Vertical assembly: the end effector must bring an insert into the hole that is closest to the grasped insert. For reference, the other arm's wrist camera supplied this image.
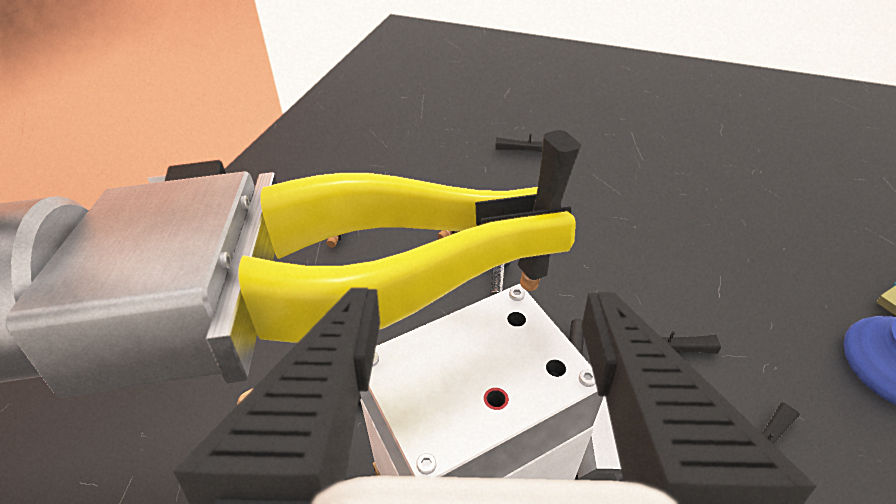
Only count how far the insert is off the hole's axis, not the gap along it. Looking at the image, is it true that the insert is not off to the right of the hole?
No
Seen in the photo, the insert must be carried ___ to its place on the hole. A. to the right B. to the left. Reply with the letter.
B
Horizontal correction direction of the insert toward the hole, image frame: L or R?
L
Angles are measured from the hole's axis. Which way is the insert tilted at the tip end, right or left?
Left
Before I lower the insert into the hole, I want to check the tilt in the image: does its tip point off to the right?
No
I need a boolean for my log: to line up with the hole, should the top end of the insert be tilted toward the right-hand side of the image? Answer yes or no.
no
